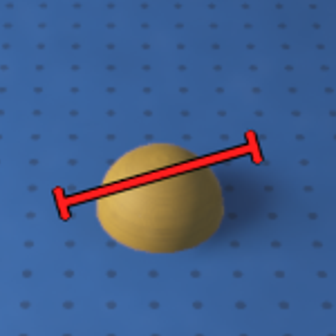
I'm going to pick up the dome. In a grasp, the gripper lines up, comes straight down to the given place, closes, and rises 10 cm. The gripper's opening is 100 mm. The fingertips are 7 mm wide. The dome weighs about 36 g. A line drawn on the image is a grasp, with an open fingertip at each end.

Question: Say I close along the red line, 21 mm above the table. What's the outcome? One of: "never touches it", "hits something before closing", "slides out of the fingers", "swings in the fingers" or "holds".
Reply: slides out of the fingers
